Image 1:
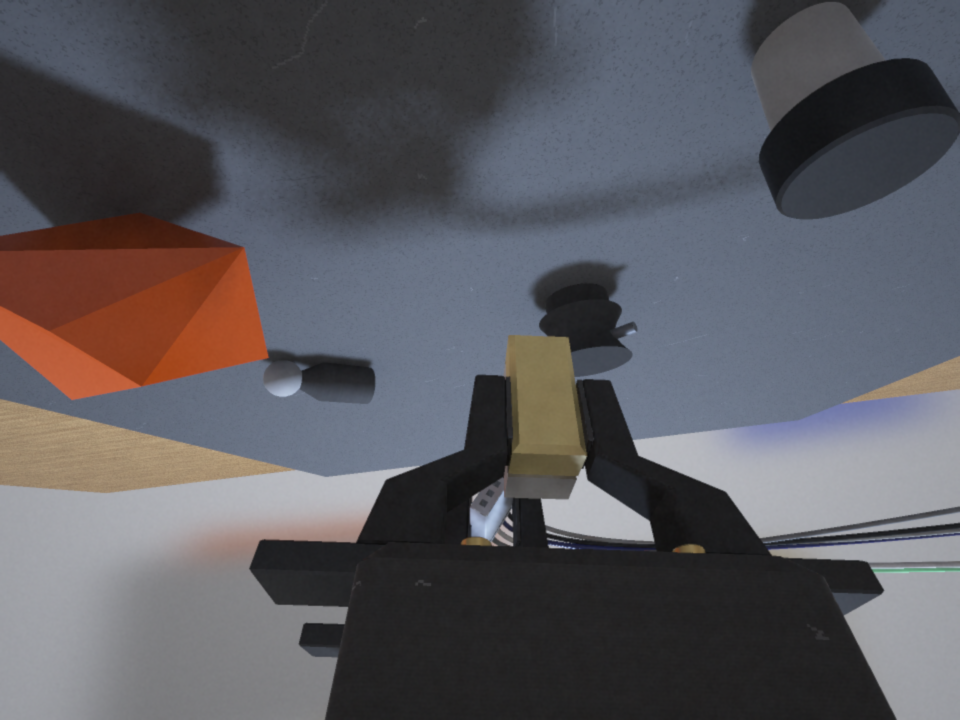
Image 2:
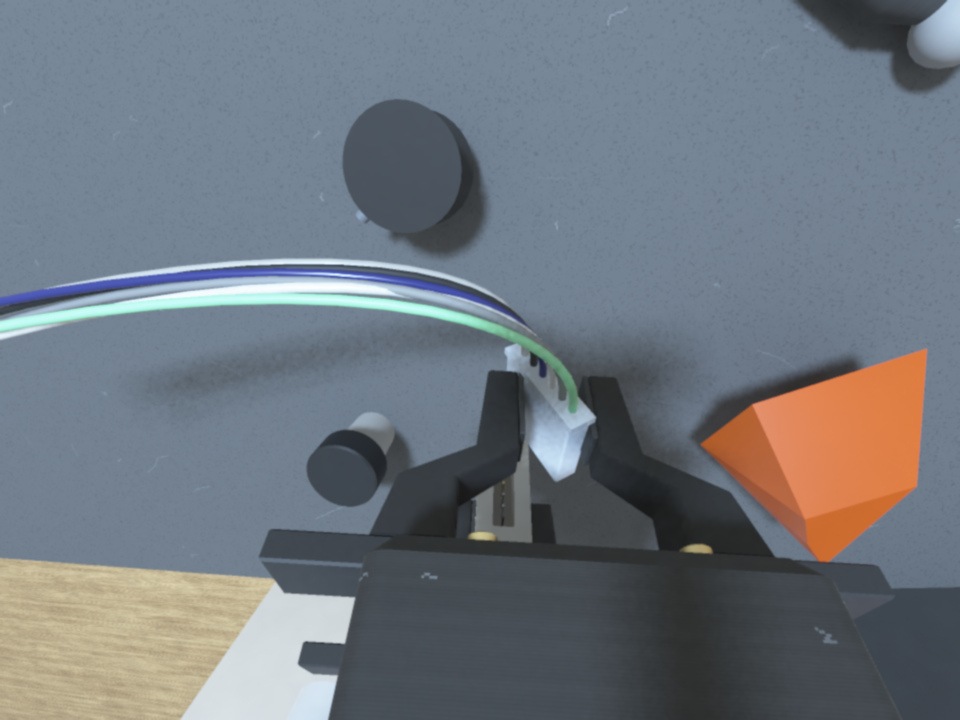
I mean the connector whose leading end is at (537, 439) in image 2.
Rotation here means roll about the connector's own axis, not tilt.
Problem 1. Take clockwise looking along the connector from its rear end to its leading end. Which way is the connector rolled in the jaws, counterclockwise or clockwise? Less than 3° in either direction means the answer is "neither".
counterclockwise
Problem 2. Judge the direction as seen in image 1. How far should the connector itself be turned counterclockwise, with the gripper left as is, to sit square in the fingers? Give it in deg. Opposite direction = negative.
31
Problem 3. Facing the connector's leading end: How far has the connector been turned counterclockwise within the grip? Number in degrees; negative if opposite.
-31
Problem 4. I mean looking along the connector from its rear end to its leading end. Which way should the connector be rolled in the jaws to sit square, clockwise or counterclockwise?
clockwise
